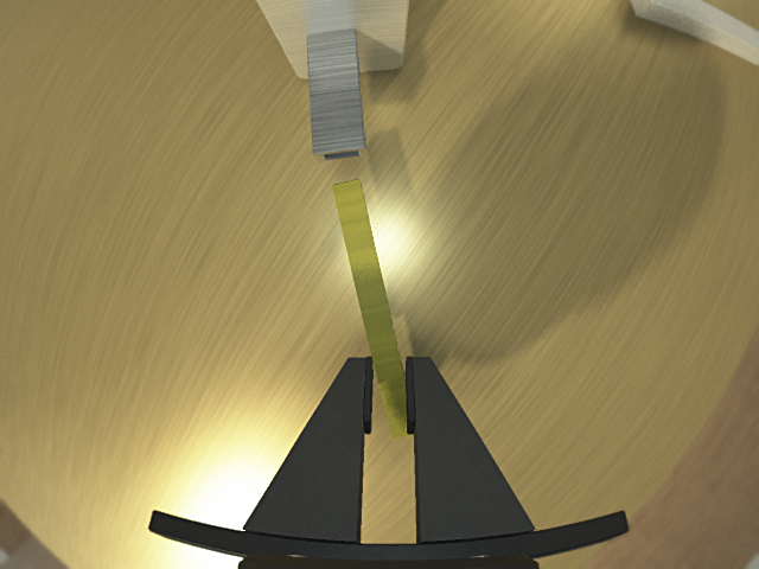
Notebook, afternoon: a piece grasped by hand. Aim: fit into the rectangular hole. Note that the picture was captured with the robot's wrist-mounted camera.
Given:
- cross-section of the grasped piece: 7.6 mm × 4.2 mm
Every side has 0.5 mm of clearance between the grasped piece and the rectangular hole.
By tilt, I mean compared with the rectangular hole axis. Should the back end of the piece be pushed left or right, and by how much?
Left, 7°
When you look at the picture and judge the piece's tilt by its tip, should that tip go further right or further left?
The tip should go further right.
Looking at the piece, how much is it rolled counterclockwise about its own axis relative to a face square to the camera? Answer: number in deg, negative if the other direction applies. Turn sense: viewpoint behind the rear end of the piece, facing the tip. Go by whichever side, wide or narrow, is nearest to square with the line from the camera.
4
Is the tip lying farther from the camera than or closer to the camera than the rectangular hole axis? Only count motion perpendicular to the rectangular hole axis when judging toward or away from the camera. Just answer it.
farther
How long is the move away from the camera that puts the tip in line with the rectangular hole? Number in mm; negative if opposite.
-9.6
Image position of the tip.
(346, 182)
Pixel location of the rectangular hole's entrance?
(341, 155)
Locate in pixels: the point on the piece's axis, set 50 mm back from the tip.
(386, 357)
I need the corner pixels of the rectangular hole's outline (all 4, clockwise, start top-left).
(322, 155), (357, 150), (359, 156), (325, 159)
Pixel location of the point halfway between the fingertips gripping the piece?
(389, 364)
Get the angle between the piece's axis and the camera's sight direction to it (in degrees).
79 deg
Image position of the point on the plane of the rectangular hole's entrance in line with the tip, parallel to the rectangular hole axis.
(344, 163)
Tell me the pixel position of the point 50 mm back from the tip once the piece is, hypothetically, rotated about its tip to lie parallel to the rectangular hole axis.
(363, 360)
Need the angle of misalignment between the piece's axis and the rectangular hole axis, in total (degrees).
7 deg
